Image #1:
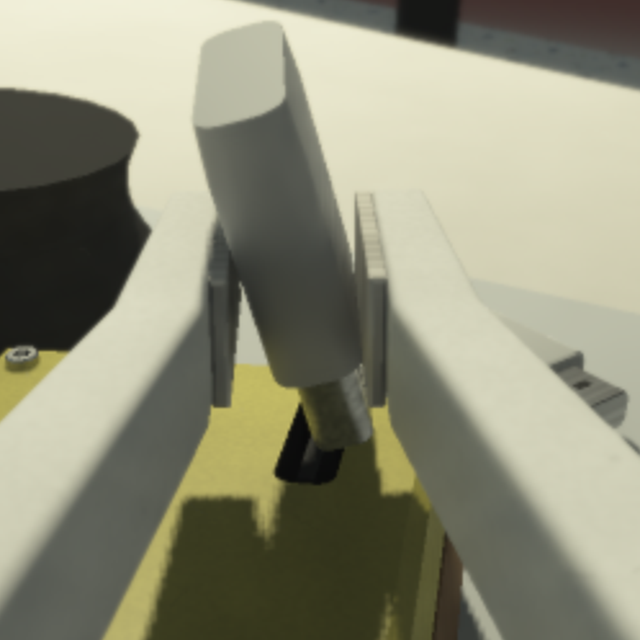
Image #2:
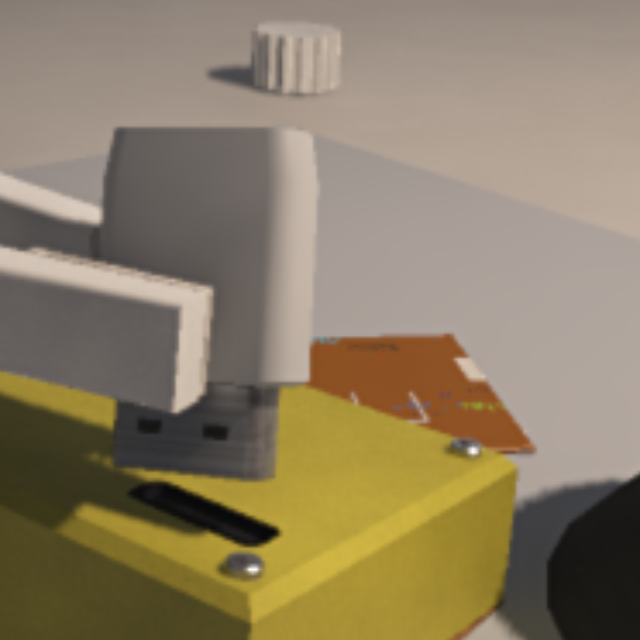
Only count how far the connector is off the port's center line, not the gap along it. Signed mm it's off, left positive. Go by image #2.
1.6 mm

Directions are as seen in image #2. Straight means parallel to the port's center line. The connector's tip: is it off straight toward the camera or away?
Toward, by 16°.

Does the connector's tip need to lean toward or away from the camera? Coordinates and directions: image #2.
It needs to lean away from the camera.

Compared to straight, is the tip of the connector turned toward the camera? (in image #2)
Yes

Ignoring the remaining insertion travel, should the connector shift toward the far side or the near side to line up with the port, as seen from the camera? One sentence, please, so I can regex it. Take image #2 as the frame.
It should shift toward the far side.

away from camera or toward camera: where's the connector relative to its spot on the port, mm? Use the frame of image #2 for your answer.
toward camera, 2.1 mm

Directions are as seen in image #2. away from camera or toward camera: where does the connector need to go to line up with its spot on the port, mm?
away from camera, 2.1 mm

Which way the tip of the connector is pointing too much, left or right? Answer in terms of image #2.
It points too much to the right.

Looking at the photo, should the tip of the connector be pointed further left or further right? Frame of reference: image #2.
It should be pointed further left.
